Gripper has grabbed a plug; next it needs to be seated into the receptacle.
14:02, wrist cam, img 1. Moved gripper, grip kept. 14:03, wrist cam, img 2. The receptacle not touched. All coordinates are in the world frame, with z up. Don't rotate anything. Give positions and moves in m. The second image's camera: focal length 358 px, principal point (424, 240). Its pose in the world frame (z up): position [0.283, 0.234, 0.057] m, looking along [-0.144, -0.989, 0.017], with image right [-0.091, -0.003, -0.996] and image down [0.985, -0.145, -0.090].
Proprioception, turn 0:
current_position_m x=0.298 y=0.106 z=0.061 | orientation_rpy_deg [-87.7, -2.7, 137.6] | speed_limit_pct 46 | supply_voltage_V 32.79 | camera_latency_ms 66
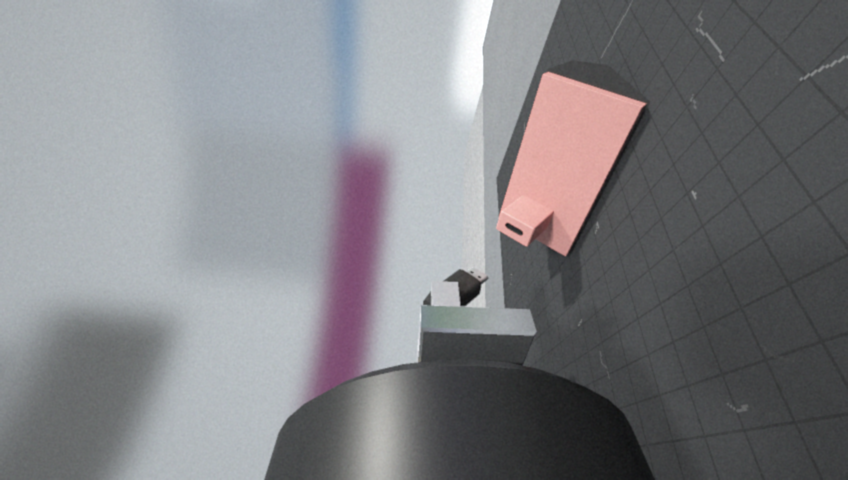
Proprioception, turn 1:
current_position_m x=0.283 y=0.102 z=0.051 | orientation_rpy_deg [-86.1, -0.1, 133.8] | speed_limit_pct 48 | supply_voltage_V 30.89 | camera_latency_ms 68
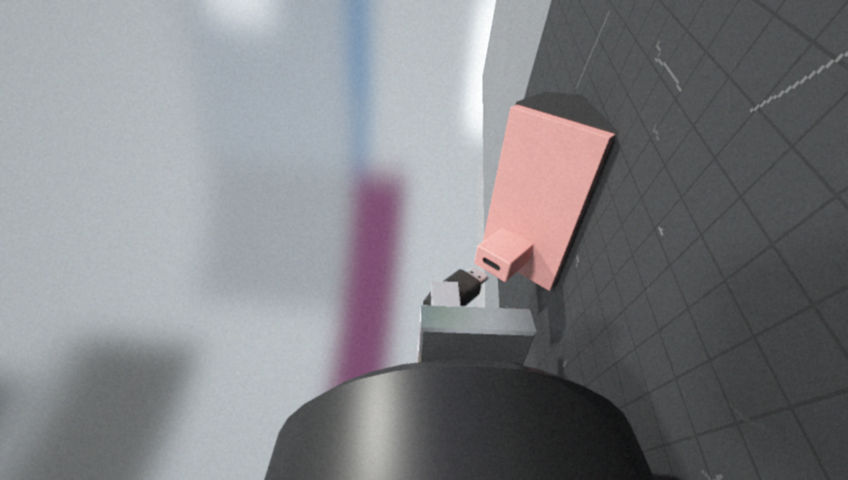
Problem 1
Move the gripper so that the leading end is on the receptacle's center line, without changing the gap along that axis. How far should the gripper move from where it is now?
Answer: x=0.000 y=0.000 z=0.000
